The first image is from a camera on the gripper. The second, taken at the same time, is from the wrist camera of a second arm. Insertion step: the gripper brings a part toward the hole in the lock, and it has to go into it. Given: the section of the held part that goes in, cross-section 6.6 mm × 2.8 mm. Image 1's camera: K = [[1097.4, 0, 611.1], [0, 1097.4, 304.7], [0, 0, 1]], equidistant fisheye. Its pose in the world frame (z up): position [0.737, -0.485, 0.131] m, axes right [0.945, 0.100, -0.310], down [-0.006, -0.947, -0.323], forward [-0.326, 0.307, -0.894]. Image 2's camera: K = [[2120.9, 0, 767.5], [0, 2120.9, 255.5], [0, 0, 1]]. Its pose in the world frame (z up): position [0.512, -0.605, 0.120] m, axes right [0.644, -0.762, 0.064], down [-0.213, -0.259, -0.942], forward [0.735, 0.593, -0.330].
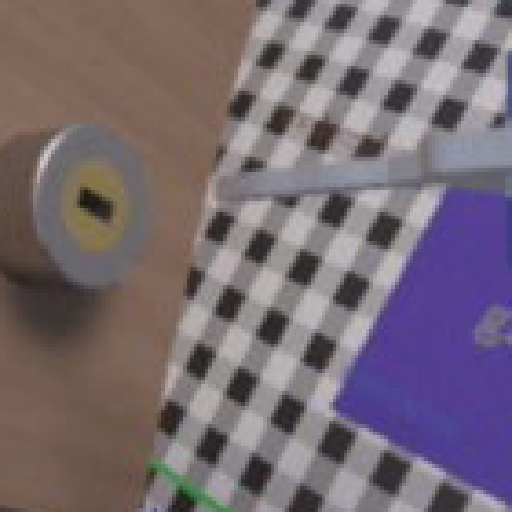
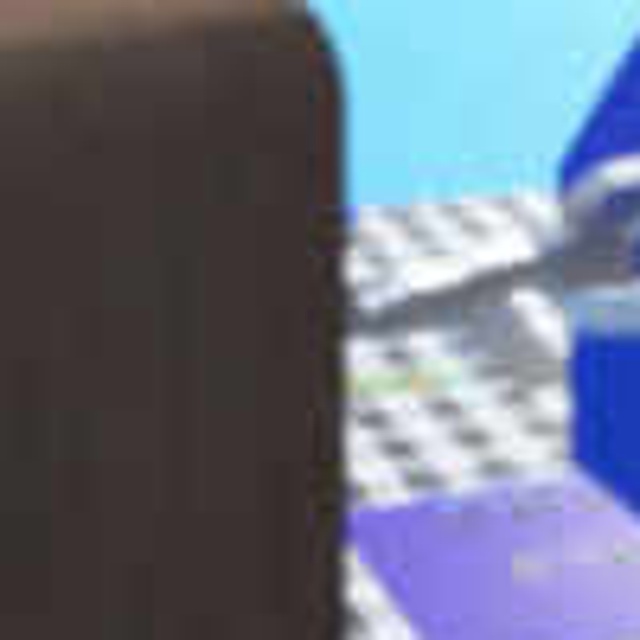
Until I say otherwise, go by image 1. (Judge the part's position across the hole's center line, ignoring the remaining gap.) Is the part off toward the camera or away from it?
toward

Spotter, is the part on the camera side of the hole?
Yes

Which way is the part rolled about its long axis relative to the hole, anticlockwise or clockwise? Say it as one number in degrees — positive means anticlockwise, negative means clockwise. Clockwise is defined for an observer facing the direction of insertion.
+19

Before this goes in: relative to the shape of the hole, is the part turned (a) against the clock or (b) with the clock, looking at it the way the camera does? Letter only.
a

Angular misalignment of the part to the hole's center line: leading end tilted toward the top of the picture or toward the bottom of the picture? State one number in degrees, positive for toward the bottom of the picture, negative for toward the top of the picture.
+1
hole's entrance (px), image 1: [95, 205]
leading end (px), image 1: [219, 189]
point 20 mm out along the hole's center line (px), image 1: [206, 196]
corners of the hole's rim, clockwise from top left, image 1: [82, 184], [115, 204], [109, 225], [76, 205]
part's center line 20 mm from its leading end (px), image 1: [357, 175]
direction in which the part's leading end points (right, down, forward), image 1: [-0.95, 0.03, 0.32]
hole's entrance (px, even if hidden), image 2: [180, 375]
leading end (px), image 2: [360, 310]
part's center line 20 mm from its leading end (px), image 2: [494, 269]
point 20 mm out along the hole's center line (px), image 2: [338, 328]
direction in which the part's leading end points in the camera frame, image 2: [-0.63, 0.22, -0.75]
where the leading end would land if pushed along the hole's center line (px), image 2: [178, 363]
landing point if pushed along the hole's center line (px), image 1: [89, 200]
